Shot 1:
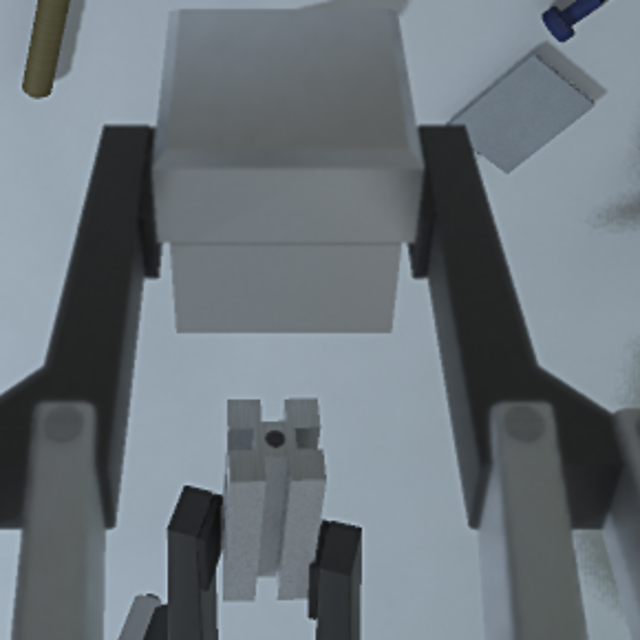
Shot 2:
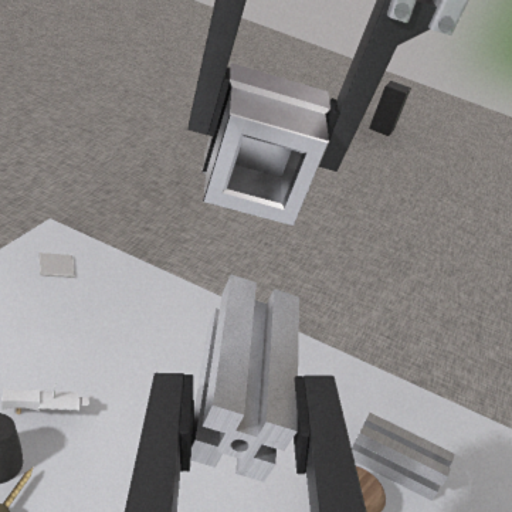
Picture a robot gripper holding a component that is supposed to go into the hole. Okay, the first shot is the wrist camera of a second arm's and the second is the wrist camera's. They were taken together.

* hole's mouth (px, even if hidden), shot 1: (282, 254)
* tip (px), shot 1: (275, 438)
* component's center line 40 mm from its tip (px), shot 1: (265, 538)
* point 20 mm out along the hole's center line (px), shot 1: (280, 329)
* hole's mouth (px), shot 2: (263, 173)
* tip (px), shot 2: (252, 312)
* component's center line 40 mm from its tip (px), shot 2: (242, 415)
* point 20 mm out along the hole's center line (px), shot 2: (263, 204)
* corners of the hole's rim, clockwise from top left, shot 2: (243, 138), (302, 154), (282, 205), (226, 190)
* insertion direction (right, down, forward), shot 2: [0.06, -0.69, 0.73]
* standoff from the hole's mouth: 65.9 mm
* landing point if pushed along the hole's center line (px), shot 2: (255, 191)
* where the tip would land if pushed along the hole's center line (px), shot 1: (278, 222)
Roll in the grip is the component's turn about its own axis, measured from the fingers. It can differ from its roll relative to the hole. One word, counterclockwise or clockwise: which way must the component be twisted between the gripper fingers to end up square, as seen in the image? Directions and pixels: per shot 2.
counterclockwise
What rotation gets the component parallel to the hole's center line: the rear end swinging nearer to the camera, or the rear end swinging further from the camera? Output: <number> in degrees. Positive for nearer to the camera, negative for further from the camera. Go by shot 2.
-1.4
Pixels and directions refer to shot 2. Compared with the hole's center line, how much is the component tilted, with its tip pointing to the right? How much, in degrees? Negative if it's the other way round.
2.5
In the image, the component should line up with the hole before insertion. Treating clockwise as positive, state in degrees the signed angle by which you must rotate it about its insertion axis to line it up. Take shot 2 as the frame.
-3.1°
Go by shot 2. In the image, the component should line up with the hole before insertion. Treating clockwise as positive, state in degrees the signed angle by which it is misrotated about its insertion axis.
+3.1°
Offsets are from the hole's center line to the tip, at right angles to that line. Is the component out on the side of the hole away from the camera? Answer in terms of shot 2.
Yes
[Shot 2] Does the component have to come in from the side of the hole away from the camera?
Yes
